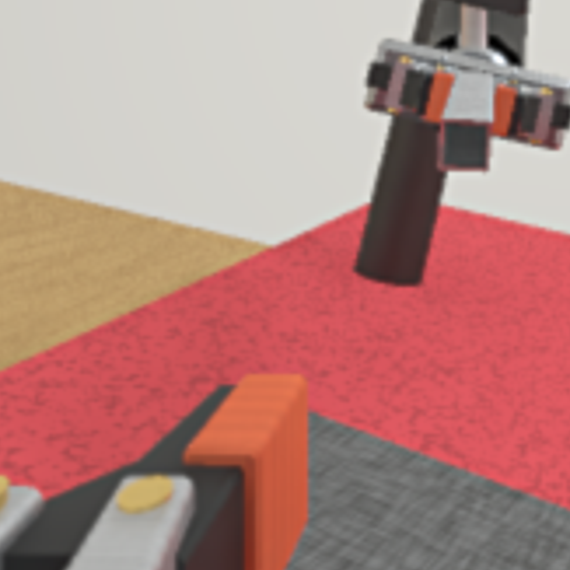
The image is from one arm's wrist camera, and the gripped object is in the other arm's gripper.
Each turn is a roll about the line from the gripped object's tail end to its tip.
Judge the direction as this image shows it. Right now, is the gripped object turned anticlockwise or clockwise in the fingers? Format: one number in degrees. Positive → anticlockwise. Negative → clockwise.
10

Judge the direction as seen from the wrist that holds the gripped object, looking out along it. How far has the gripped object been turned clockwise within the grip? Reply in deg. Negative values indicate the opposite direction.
10
